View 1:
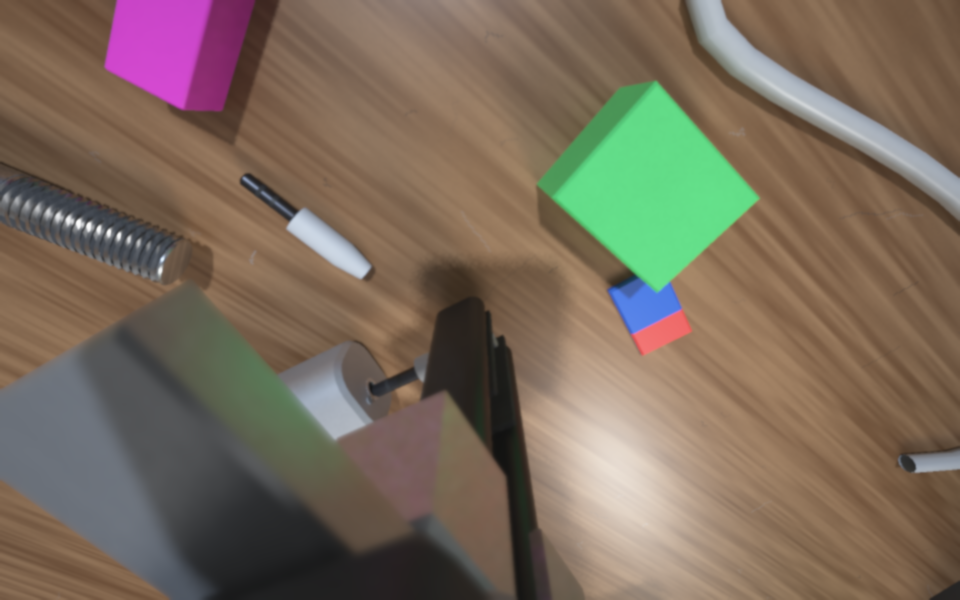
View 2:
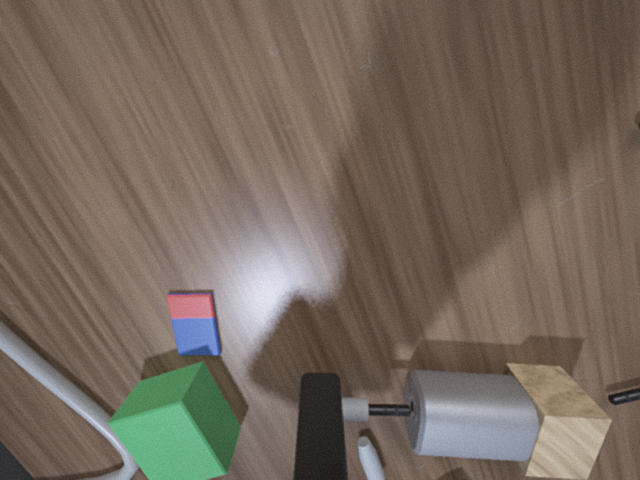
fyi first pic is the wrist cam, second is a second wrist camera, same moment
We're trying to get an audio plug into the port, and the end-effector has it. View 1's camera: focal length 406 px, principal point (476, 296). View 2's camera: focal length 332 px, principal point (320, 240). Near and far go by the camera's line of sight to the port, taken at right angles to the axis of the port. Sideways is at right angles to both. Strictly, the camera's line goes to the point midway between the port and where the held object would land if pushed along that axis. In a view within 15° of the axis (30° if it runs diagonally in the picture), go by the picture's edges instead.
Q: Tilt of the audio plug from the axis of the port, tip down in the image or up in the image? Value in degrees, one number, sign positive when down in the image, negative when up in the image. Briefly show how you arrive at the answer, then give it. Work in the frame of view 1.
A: Tip at (374, 391)
30 mm back along its center line: (477, 344)
If it were straight, that would be at (478, 344)
The difference has a component of 0.1 px up in the image
At about 4.09 px/mm, that's 0.1 / 4.09 = 0.0 mm
Its tail end leans asin(0.0 / 30) = 0° that way
So: 0

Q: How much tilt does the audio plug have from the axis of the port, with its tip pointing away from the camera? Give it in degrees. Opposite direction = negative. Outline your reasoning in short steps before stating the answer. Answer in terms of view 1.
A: If it were straight, the audio plug would be seen about 63° from end-on
It's seen about 61° from end-on
Its tail end leans 63 - 61 = 2° closer to the camera, so its tip points farther from the camera
So: 2

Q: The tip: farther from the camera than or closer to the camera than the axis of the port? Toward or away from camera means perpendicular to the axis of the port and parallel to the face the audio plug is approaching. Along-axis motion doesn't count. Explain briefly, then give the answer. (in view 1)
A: View 1: tip at (374, 391), port at (372, 388)
View 2: tip at (409, 410), port at (412, 405)
Let g be the gap along the axis, d the offset away from view 1's camera, and s the offset downward in view 1
s ≈ 0.9 mm
In view 1 it looks 0.2 mm out along the axis: 0.89 g + 0.46 d = 0.2
In view 2 it looks 1.5 mm across the axis (down is positive): -0.95 d - 0.3 s = 1.5
Solving: g = 1.2 mm, d = -1.9 mm
So: closer

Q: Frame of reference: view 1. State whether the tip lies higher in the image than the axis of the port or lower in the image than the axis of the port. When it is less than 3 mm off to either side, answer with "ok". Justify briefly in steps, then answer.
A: Tip at (374, 391), port at (372, 388)
Gap along the axis ≈ 1.2 mm
Pushed straight in, it lands at (370, 393)
Its miss has a component of 3.4 px down in the image
Scale that way ≈ 3.84 px/mm
Offset = 3.4 / 3.84 = 0.9 mm
So: ok
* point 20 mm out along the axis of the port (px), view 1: (439, 358)
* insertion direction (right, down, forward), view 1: [-0.89, 0.42, 0.16]
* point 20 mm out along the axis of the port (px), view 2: (351, 402)
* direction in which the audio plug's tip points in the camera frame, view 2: [1.00, 0.02, 0.01]
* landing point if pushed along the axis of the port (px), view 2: (413, 410)
